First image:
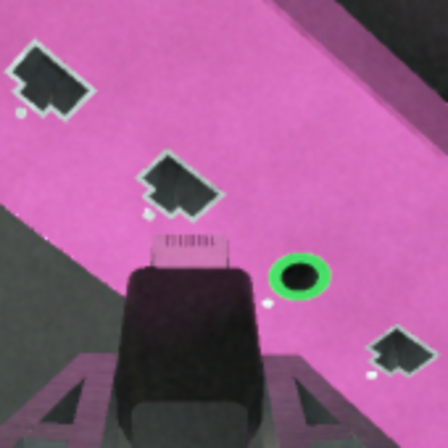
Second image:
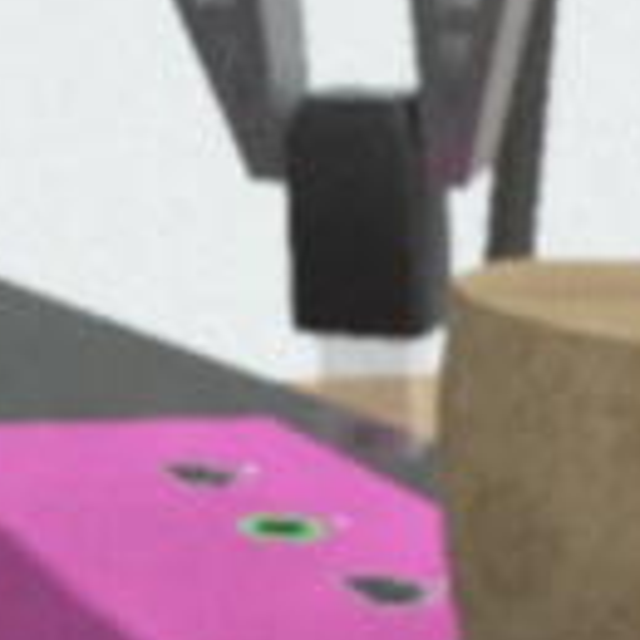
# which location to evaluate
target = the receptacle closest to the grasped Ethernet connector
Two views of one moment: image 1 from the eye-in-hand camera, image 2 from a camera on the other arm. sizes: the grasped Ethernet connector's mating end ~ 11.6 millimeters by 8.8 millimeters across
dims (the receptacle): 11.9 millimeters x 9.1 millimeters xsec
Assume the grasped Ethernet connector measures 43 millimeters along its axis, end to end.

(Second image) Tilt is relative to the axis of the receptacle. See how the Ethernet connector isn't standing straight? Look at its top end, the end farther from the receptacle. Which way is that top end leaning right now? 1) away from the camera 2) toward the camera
2
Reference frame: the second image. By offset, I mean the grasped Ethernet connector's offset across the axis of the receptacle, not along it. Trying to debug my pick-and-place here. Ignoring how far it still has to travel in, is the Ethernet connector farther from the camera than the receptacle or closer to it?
Farther
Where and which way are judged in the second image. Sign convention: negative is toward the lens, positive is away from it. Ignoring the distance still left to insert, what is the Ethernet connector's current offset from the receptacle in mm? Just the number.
2.6
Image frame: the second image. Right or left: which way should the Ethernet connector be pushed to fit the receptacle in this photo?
It should be pushed to the right.
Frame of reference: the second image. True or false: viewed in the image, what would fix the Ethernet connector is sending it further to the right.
True
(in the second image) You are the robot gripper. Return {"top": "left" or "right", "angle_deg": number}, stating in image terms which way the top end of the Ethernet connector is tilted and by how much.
{"top": "left", "angle_deg": 6}
